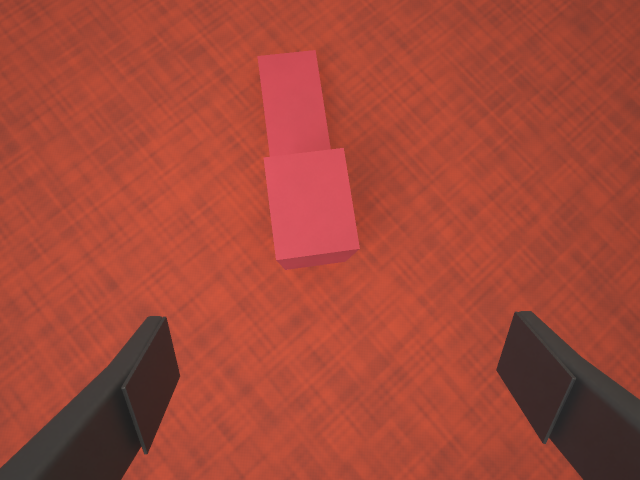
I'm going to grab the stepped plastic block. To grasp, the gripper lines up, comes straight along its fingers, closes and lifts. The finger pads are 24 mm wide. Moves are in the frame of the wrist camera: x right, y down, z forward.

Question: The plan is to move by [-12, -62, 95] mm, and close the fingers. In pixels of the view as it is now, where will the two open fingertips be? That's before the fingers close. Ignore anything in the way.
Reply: [222, 188] and [396, 188]

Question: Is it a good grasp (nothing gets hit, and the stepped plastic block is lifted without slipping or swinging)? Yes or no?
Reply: Yes
